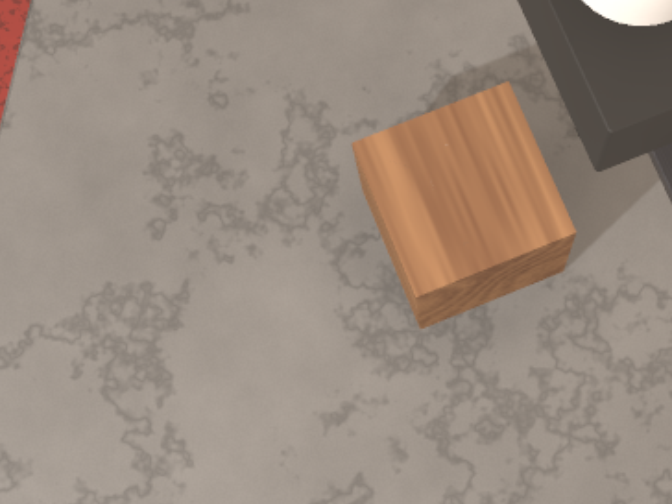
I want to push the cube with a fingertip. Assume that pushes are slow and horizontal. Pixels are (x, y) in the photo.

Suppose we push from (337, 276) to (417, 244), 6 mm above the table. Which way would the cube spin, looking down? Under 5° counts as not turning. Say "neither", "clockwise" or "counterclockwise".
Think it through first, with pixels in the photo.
In the photo, it goes mostly right.
The center of mass is at (462, 210). Projected to the push's height, it's at (462, 227).
The push's line passes through the center of mass.
Pushing right, through the center of mass, slides it with almost no turn.
Answer: neither
